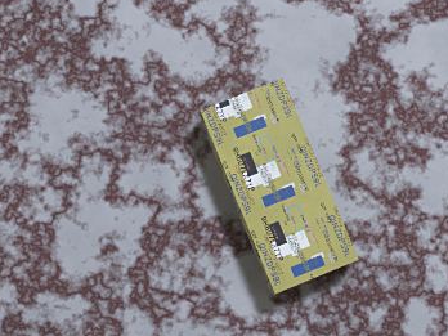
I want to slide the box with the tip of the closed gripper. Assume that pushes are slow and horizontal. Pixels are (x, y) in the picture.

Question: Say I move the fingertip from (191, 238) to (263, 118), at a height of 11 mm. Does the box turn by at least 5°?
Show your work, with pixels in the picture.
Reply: In the picture, it goes mostly up.
The center of mass is at (277, 187).
The push's line passes left of the center of mass.
Pushing up, left of the center of mass, turns it clockwise.
Answer: Yes
